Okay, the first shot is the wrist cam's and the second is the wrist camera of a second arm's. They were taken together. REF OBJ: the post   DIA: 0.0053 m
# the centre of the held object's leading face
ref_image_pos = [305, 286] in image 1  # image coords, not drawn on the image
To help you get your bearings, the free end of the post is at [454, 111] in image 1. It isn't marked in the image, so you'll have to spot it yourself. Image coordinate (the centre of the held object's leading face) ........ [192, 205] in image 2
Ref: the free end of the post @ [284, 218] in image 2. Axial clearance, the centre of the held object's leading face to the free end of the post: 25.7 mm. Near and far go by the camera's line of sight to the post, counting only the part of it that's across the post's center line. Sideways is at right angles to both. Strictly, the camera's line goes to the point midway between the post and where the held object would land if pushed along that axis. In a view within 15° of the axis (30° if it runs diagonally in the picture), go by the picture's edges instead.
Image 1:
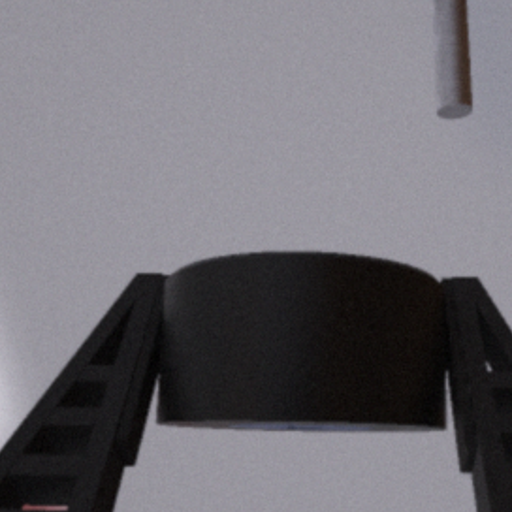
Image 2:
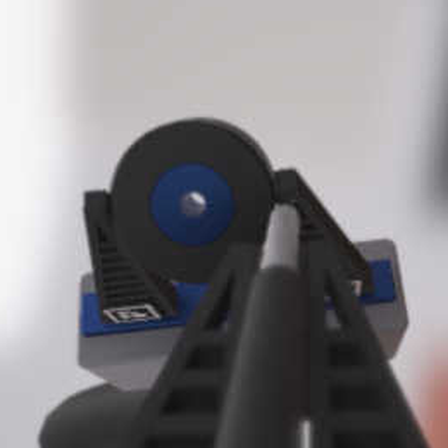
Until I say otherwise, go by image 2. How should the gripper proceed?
Tilt the held object's rear end 3° toward the viewer, pivoting on its leading end. Move the held object 19 mm to the right and 12 mm toward the viewer. Then slide it straight on.
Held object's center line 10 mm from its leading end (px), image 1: [303, 358]
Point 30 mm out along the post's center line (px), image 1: [464, 315]
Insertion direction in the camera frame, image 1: [-0.01, -0.98, 0.19]
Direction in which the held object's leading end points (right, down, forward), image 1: [0.02, -0.97, 0.23]
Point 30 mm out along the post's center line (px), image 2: [287, 189]
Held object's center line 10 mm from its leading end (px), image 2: [198, 198]
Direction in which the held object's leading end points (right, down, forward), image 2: [0.04, 0.22, -0.97]
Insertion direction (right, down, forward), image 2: [0.01, 0.26, -0.97]
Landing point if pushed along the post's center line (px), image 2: [171, 233]
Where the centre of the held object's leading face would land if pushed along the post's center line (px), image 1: [304, 113]
